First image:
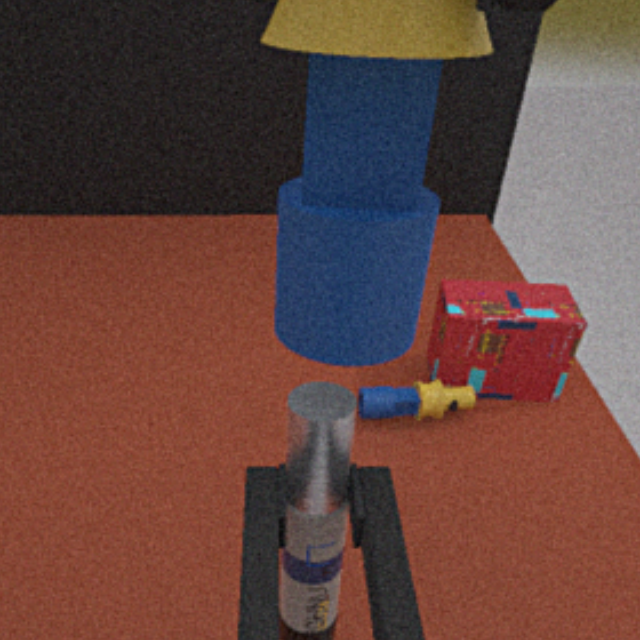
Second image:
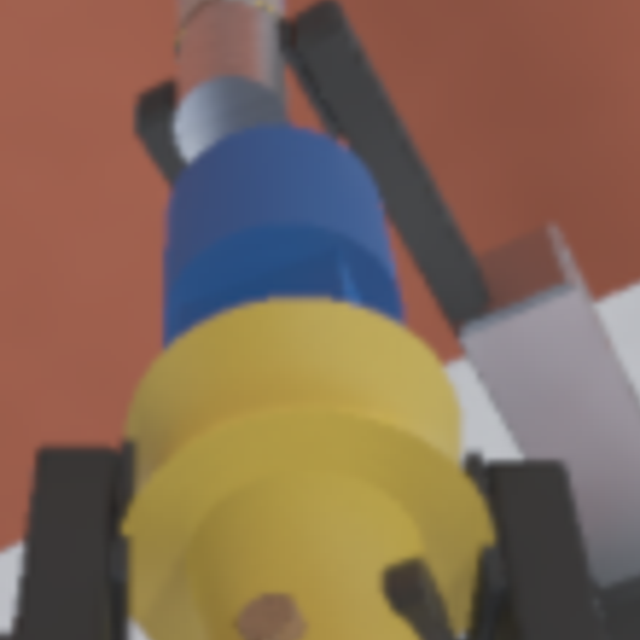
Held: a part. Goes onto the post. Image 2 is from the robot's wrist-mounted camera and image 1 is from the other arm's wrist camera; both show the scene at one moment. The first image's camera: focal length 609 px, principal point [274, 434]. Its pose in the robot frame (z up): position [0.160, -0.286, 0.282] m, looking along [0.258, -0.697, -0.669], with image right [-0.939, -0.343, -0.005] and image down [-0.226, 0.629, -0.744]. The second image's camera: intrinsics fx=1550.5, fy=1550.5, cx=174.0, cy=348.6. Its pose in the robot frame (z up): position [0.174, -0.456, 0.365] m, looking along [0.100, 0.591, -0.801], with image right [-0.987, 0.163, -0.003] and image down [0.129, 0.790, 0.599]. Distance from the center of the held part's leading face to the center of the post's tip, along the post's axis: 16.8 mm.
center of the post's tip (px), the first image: [322, 400]
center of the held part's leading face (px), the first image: [343, 331]
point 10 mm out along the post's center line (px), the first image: [325, 353]
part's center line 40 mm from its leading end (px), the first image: [375, 35]
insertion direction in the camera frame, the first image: [-0.01, 0.79, 0.62]
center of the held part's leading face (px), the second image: [273, 223]
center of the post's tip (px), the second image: [232, 128]
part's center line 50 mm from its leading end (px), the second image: [301, 526]
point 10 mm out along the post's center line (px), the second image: [233, 169]
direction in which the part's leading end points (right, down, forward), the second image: [0.01, -0.53, 0.85]
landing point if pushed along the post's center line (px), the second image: [269, 152]
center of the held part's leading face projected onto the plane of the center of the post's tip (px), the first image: [336, 415]
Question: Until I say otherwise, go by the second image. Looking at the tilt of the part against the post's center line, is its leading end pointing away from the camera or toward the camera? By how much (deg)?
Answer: away, 0.9°
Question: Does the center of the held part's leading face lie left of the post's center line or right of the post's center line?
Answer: right
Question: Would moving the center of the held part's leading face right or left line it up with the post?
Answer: left
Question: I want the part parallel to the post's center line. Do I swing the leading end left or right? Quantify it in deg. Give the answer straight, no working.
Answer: right, 1.0°
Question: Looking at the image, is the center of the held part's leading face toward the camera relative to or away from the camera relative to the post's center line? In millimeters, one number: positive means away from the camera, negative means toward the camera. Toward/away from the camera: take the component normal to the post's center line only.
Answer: 3.1
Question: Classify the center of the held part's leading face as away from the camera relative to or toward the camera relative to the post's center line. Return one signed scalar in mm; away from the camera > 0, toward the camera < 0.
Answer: 3.1
